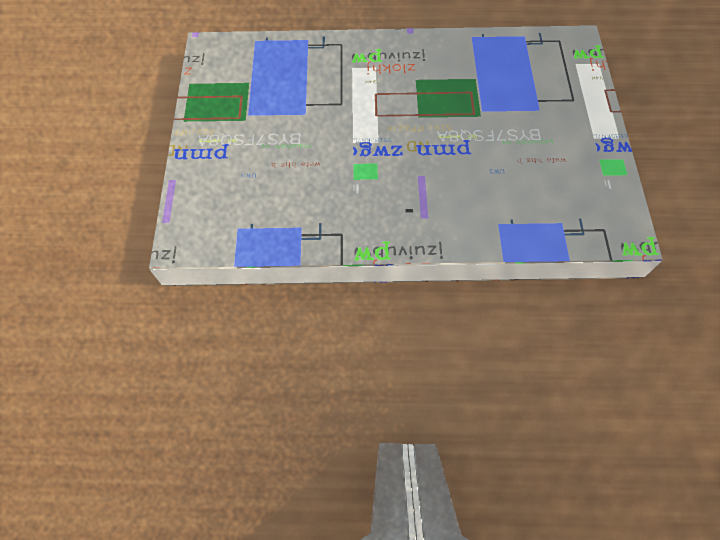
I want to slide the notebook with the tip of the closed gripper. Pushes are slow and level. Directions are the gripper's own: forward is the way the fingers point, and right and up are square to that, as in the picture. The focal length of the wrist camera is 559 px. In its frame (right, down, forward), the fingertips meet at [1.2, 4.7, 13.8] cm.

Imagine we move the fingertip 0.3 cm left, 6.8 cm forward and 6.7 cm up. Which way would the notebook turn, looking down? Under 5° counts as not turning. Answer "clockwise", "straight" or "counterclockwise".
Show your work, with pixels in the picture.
The push goes from [406, 461] to [394, 148].
In the picture, it goes mostly up.
The center of mass is at [397, 145].
The push's line passes through the center of mass.
Pushing up, through the center of mass, slides it with almost no turn.
Answer: straight
